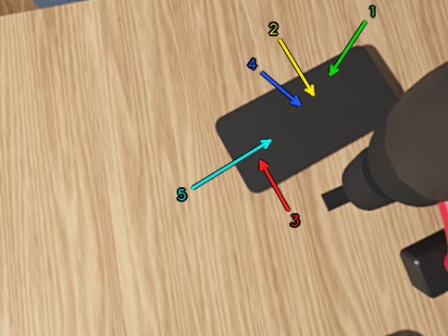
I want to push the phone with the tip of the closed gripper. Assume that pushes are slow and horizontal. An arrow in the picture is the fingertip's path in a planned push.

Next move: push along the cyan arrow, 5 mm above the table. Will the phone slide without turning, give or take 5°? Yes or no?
Yes

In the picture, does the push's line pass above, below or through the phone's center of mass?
Through it

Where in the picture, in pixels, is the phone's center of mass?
[308, 117]
